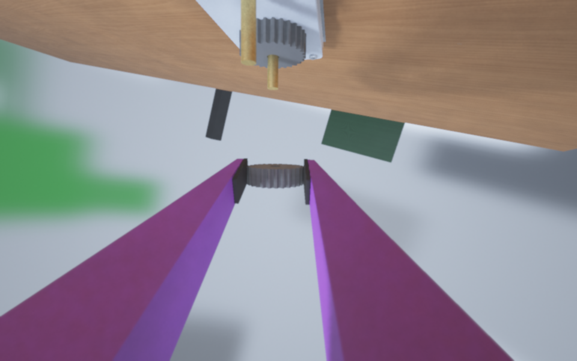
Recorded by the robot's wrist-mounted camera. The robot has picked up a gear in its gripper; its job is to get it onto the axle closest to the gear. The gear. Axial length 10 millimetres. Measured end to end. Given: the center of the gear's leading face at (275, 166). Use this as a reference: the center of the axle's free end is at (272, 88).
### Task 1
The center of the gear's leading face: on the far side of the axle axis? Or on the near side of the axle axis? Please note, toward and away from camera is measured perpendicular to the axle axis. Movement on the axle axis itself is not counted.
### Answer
far side
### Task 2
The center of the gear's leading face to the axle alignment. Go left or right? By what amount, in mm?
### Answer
left, 2 mm
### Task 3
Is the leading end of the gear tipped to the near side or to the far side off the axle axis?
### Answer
near side
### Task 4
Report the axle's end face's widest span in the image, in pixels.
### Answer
11 px
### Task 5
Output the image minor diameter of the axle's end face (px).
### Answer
3 px
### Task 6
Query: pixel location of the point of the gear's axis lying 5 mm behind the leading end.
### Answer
(275, 174)
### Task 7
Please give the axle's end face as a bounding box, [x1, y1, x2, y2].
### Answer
[267, 87, 278, 90]
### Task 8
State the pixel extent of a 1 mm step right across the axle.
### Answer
2.0
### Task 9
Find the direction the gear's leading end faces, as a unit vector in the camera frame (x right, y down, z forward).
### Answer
[0.01, -0.99, -0.15]
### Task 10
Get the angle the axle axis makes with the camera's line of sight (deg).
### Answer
76 degrees
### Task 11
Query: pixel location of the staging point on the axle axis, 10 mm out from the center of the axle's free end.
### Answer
(272, 109)
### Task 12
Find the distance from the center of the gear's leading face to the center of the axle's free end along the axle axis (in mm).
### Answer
40 mm
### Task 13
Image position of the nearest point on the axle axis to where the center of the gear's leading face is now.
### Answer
(272, 167)
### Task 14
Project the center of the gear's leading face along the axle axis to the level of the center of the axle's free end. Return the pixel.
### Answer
(276, 94)
